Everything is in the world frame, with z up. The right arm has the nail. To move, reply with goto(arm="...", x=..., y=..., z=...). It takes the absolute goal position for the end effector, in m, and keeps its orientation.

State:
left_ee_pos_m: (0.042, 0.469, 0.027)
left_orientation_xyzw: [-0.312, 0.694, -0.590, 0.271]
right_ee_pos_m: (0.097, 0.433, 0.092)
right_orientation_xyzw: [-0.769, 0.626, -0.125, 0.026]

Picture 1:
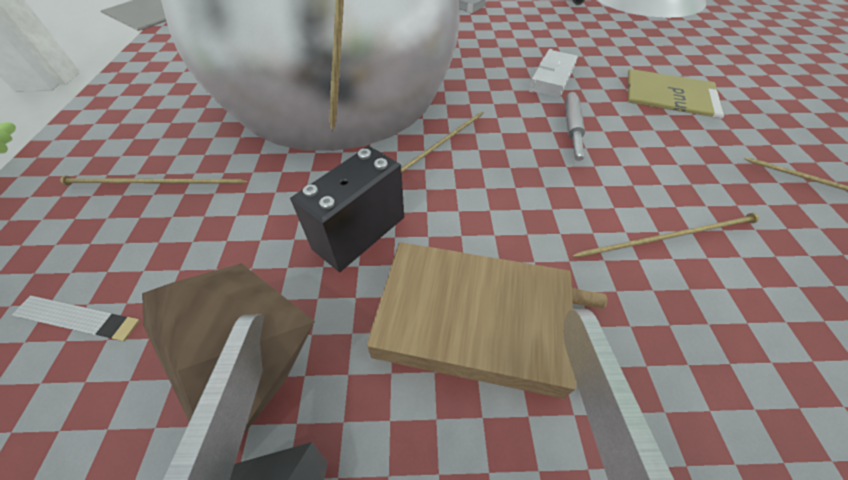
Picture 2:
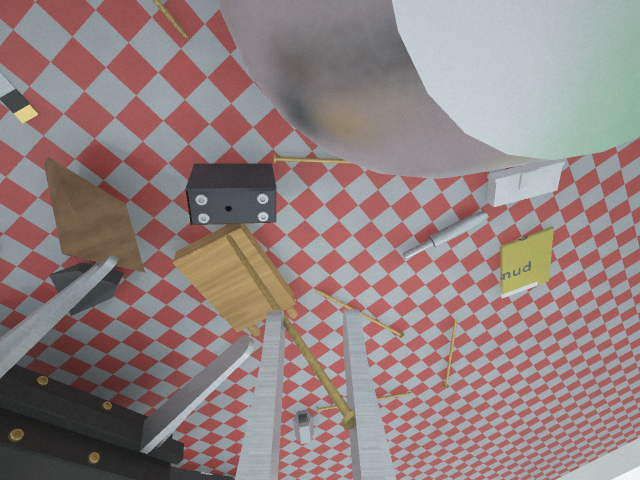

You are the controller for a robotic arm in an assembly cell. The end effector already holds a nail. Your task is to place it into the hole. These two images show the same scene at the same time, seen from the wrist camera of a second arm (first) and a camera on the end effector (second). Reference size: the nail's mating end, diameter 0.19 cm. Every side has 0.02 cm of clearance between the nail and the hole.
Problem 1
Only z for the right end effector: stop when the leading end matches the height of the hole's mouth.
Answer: goto(arm="right", x=0.097, y=0.433, z=0.073)
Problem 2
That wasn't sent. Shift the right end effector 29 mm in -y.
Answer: goto(arm="right", x=0.097, y=0.404, z=0.092)
